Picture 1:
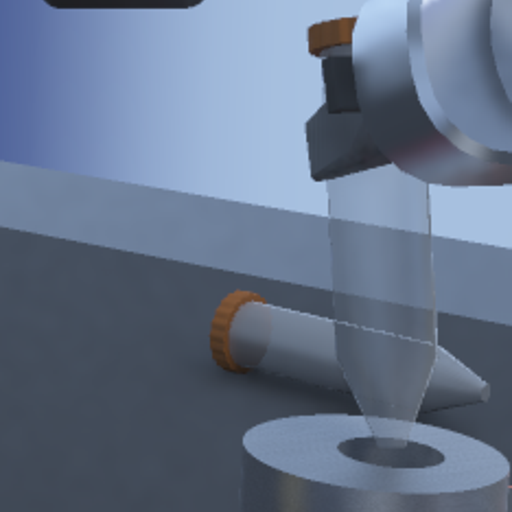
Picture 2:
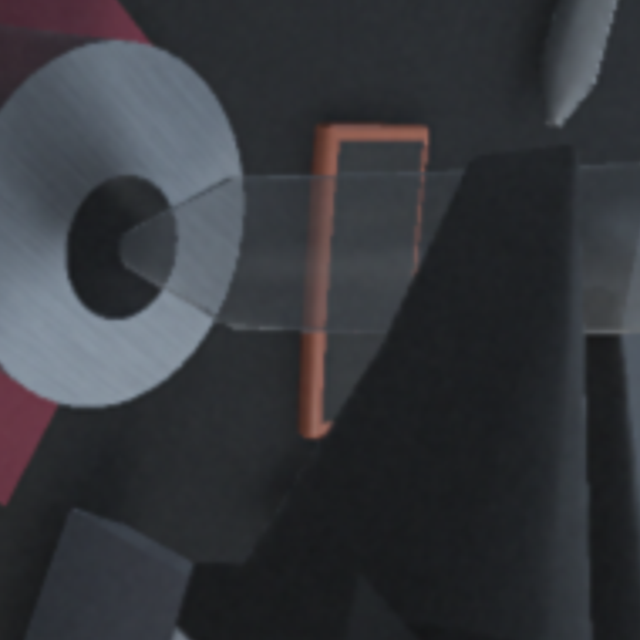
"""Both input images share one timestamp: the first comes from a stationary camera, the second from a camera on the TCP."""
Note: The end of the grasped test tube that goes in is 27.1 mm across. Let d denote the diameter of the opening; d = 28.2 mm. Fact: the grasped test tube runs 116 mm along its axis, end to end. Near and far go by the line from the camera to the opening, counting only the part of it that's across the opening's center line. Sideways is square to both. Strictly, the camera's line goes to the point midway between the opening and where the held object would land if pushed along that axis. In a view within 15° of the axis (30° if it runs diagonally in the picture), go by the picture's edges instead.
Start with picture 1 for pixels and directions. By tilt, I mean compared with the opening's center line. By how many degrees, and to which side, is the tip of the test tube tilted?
6° to the right
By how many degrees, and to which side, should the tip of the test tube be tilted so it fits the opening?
6° to the left
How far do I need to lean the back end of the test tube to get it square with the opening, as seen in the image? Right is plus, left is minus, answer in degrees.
6°
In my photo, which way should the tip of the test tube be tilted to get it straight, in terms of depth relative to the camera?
Away from the camera
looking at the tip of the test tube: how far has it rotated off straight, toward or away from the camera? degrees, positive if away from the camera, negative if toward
-16°
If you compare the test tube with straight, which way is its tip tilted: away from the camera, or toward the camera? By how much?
Toward the camera, 16 degrees
